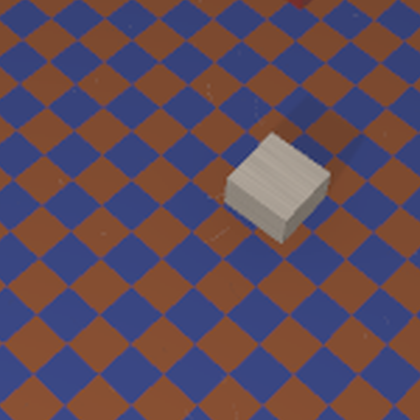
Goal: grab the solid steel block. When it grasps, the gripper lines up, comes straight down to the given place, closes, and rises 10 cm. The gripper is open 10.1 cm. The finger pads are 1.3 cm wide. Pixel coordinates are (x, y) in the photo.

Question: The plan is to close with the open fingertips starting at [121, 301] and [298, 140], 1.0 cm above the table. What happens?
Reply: It's held firmly, and lifts cleanly.
